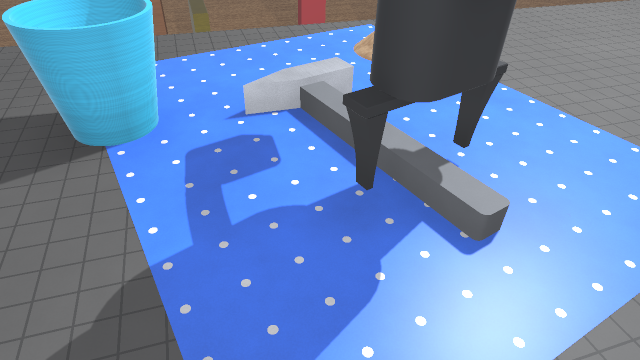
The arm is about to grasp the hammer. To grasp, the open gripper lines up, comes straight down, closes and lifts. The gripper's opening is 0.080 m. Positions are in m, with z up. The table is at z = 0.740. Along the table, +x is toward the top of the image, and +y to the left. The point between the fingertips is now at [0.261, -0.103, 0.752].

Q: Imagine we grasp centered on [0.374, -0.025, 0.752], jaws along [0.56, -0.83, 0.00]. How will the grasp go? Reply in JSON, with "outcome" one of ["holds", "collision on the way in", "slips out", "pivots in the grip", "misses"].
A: {"outcome": "collision on the way in"}
